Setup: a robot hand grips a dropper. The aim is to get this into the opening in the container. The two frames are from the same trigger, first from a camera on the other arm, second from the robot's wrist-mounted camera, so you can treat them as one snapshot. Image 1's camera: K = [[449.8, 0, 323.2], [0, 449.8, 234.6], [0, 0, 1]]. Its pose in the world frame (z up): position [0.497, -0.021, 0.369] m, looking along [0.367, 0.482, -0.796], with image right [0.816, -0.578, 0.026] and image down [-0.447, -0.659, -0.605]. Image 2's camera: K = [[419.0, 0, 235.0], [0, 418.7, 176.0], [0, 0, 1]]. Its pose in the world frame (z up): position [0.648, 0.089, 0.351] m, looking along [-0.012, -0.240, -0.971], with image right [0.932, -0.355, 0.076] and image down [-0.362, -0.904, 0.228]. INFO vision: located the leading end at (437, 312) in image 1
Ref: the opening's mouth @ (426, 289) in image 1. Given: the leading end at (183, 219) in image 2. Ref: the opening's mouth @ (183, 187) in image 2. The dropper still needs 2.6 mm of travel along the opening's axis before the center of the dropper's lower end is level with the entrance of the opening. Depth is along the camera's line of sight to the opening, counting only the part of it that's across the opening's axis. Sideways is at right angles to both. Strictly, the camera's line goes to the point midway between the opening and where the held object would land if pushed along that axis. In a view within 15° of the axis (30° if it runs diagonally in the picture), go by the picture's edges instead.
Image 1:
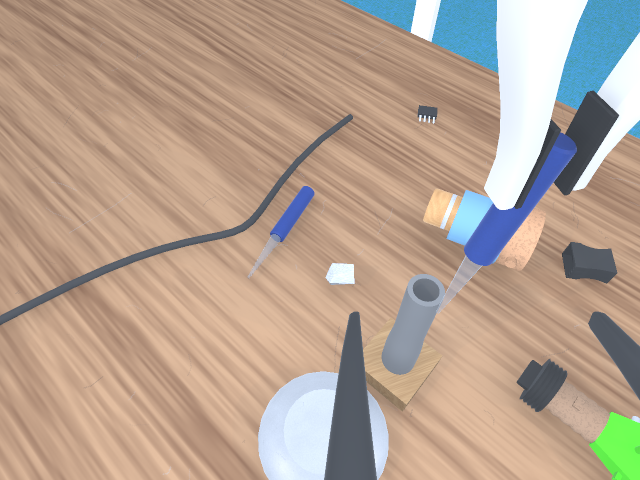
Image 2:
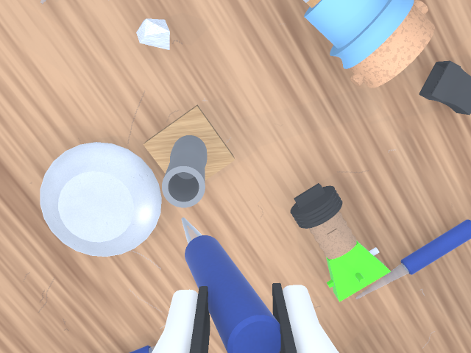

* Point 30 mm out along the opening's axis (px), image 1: (438, 259)
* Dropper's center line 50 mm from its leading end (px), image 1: (480, 250)
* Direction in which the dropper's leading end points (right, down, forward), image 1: [-0.21, 0.67, 0.71]
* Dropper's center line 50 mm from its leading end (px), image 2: (204, 255)
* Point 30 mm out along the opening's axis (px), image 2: (180, 205)
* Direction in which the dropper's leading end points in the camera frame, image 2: [-0.27, -0.17, 0.95]
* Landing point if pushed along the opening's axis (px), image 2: (183, 217)
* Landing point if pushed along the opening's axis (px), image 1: (436, 314)
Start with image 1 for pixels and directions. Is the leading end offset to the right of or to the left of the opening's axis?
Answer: Right
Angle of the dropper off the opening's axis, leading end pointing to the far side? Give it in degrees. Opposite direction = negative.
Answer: -10
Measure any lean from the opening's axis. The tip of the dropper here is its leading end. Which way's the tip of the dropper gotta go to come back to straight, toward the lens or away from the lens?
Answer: Away
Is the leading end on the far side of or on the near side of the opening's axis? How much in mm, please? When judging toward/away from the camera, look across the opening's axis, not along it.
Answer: Near side, 12 mm
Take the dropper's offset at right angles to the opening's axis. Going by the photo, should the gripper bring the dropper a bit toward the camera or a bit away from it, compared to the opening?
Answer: A bit away from the camera, 12 mm.
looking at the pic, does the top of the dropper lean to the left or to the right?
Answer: right
